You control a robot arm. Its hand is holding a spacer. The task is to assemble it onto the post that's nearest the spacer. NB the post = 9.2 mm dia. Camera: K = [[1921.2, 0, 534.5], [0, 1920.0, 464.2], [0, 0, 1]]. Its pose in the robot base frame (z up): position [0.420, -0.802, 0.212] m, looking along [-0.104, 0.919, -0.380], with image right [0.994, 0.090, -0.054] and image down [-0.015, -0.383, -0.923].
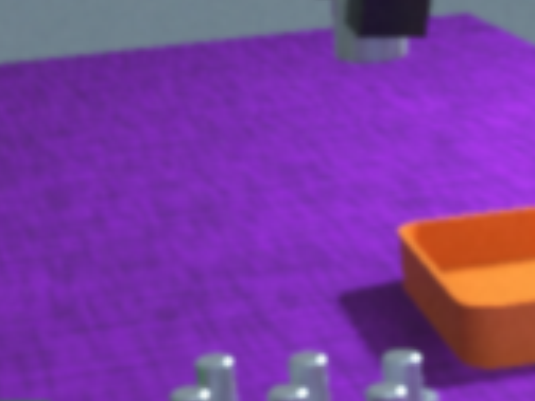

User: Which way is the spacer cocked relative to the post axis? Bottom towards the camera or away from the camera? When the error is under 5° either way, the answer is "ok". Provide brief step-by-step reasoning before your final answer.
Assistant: If it were straight, the spacer would be seen about 80° from end-on
It's seen about 78° from end-on
Its tail end leans 80 - 78 = 2° towards the camera, so its bottom points away from the camera
Final answer: ok

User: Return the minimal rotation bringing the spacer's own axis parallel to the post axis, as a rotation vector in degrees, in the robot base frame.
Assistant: [-2, -1, 0]

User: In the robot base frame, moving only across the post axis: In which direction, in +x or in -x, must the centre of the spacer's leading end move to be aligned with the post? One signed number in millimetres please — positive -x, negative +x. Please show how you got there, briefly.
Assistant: Move right ≈ 0.9 mm, along [0.98, 0.18, 0.00]
Move away from the camera ≈ 0.4 mm, along [-0.18, 0.98, 0.00]
x: 0.9 × 0.98 + 0.4 × -0.18 = 0.8 mm
Final answer: -0.8

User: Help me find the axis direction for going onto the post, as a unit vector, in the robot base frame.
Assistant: [0.00, 0.00, -1.00]

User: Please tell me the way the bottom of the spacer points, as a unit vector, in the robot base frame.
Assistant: [-0.02, 0.03, -1.00]
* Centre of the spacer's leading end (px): [370, 55]
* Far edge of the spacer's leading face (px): [370, 48]
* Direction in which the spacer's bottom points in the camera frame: [0.03, 0.91, 0.41]
